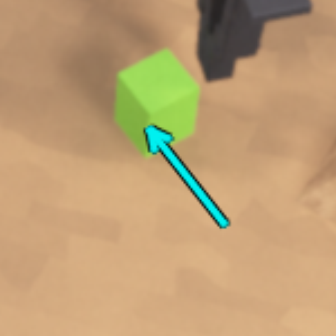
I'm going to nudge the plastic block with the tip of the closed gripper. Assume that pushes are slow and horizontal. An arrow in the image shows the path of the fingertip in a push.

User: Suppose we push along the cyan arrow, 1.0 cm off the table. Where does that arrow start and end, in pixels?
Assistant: From [224, 223] to [150, 130]

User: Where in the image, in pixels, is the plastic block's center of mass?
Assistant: [156, 104]

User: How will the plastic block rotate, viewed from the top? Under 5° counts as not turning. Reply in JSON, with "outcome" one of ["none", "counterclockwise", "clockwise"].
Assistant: {"outcome": "clockwise"}
